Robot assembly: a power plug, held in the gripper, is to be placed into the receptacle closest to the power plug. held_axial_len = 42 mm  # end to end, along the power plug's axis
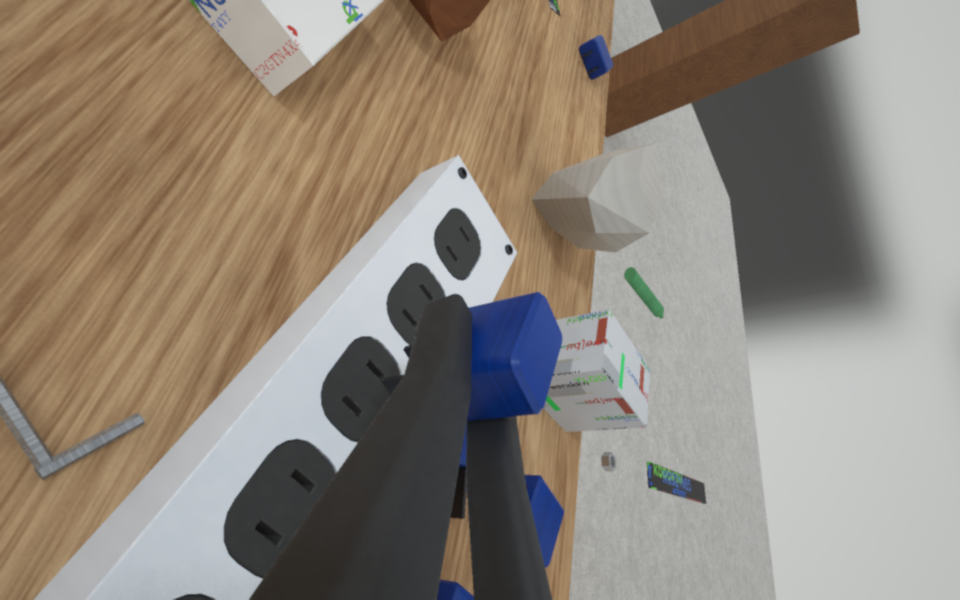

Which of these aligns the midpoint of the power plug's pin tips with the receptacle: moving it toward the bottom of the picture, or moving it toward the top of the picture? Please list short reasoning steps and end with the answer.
Tip at (398,372), receptacle at (365,387)
Gap along the axis ≈ 11.6 mm
Pushed straight in, it lands at (369,377)
Its miss has a component of 9.5 px toward the top of the picture
Scale that way ≈ 3.66 px/mm
Offset = 9.5 / 3.66 = 2.6 mm
So: down
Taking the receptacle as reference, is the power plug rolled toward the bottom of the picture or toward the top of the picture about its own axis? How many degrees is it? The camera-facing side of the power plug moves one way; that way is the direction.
up, 5°
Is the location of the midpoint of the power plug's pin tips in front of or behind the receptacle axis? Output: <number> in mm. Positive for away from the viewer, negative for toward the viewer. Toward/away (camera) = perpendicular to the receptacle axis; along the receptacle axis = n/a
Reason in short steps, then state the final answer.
Tip at (398,372), receptacle at (365,387)
Gap along the axis ≈ 11.6 mm
Pushed straight in, it lands at (369,377)
Its miss has a component of 5.5 px away from the viewer
Scale that way ≈ 2.85 px/mm
Offset = 5.5 / 2.85 = 1.9 mm
So: 1.9
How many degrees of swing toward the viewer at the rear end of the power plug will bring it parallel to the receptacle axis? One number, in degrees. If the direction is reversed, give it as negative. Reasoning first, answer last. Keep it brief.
If it were straight, the power plug would be seen about 44° from end-on
It's seen about 51° from end-on
Its rear end leans 51 - 44 = 7° away from the viewer, so its tip points toward the viewer
So: 7
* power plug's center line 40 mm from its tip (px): (536,349)
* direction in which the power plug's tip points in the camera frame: [-0.86, 0.19, 0.47]
